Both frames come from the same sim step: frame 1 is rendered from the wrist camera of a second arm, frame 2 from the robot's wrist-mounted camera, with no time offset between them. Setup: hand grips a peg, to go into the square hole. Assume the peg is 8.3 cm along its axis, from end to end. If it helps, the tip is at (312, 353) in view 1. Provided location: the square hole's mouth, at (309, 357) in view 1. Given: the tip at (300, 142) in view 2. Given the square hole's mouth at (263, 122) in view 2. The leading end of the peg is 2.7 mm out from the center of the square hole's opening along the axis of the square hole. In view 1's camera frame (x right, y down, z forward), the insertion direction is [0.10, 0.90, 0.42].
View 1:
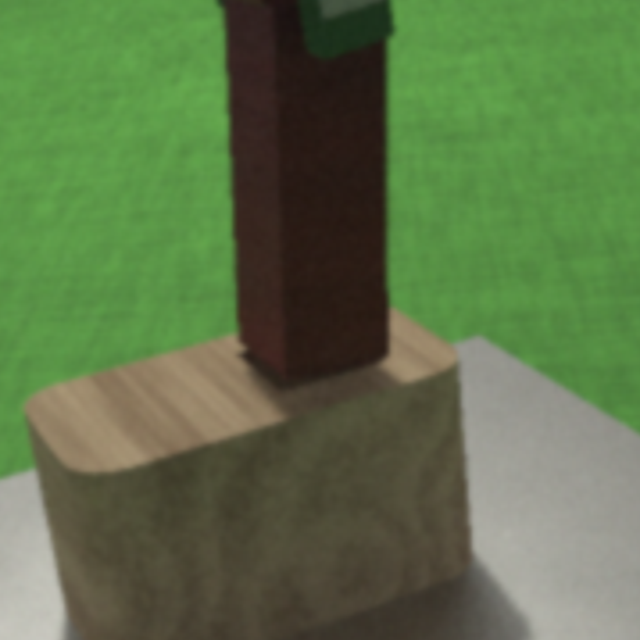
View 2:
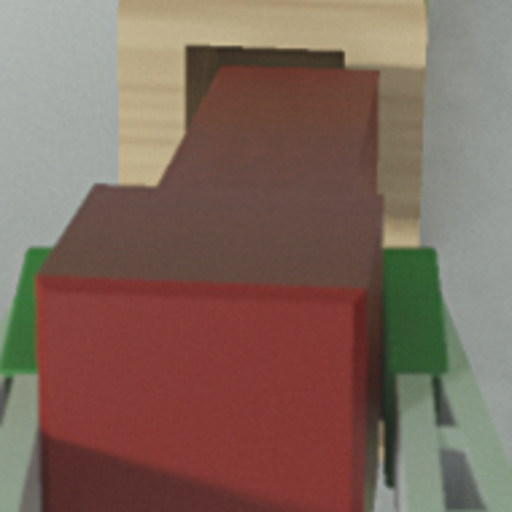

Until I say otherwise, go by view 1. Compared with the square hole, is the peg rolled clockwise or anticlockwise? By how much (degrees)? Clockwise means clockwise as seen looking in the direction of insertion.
1.1 degrees anticlockwise
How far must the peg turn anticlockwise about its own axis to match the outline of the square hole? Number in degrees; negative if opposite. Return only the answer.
-1.1
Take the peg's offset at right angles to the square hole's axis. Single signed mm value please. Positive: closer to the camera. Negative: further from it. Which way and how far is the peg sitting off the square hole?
4.7
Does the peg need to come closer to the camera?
No.
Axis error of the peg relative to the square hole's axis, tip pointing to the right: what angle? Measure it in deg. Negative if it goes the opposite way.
-5.0
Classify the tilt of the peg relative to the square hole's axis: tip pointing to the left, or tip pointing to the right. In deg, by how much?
5.0 degrees left
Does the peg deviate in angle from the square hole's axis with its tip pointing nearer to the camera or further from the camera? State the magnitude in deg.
3.6 degrees nearer
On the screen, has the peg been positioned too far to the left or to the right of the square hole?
It has been positioned too far to the right.
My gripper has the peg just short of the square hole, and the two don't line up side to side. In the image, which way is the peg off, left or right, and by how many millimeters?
Right, 0.6 mm
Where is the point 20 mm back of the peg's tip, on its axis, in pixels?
(309, 234)
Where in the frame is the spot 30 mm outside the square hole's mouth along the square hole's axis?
(288, 184)
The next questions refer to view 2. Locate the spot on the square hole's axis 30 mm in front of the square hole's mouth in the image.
(237, 229)
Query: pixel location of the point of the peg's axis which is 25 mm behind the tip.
(277, 208)
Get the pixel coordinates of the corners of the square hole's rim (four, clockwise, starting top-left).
(184, 44), (345, 50), (341, 199), (184, 192)
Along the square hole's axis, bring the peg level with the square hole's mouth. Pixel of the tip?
(301, 133)
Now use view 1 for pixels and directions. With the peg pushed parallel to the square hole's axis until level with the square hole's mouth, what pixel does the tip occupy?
(314, 368)
